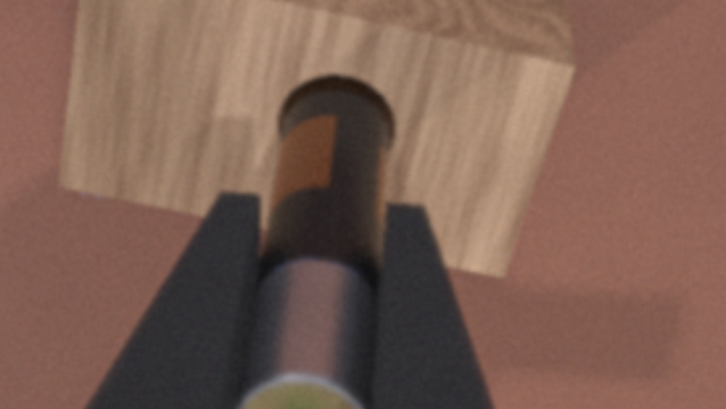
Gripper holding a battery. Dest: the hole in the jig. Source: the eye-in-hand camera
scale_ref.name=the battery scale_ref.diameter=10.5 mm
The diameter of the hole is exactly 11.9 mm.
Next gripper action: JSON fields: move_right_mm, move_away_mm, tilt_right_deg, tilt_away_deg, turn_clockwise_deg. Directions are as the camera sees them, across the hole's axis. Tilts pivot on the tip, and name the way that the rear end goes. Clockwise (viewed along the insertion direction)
{"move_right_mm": 0.0, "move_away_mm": -0.1, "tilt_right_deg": 0, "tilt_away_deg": 0, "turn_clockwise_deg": 0}
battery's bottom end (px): x=335, y=136
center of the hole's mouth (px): x=336, y=127
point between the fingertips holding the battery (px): x=320, y=268
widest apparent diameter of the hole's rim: 119 px
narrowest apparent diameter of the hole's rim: 103 px
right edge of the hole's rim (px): x=395, y=134
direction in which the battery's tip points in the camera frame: [0.04, -0.61, 0.79]
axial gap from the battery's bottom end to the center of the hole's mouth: 1.6 mm
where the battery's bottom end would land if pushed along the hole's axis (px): x=336, y=127
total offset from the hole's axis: 0.1 mm
